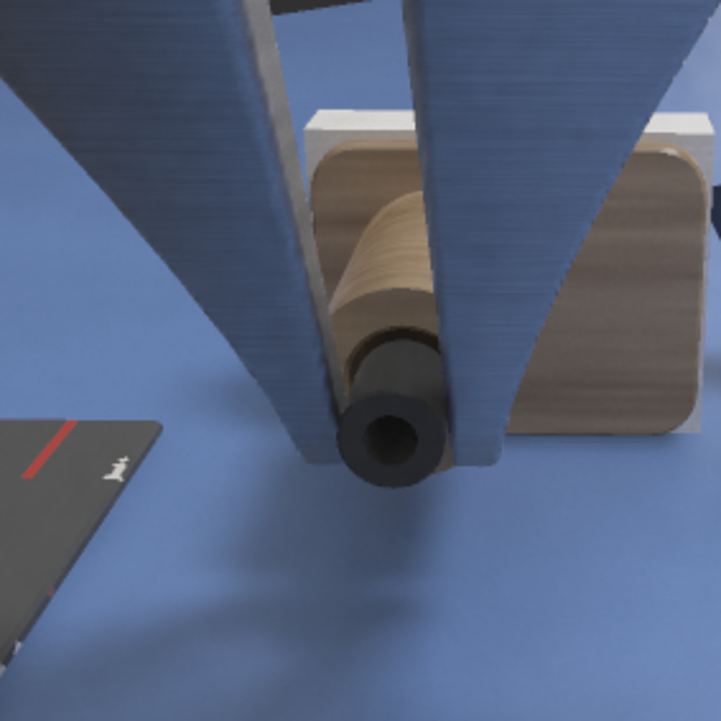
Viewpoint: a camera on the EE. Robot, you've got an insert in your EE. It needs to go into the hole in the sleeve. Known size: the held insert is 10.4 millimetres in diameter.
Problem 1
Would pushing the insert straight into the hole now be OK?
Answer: Yes. It's lined up and straight, so push it straight in.
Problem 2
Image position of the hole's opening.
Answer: [405, 384]
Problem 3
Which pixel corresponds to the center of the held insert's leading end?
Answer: [405, 387]
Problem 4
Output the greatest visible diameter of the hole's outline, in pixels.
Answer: 115 px
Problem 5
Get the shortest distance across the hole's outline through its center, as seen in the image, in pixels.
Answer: 106 px
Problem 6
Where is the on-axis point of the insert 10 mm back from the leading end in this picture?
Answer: [395, 424]
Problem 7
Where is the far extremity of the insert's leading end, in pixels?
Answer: [393, 431]
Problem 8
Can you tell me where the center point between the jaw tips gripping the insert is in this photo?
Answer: [402, 448]
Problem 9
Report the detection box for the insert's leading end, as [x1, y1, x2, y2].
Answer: [355, 340, 454, 432]
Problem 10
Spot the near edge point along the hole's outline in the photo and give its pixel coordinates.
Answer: [419, 332]
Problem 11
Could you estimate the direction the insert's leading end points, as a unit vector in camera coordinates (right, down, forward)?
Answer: [0.00, -0.39, 0.92]
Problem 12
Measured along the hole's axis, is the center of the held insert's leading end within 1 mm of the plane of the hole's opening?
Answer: yes
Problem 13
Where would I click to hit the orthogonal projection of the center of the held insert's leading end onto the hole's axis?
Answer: [405, 385]
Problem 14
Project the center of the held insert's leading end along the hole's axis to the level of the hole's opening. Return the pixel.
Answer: [405, 386]
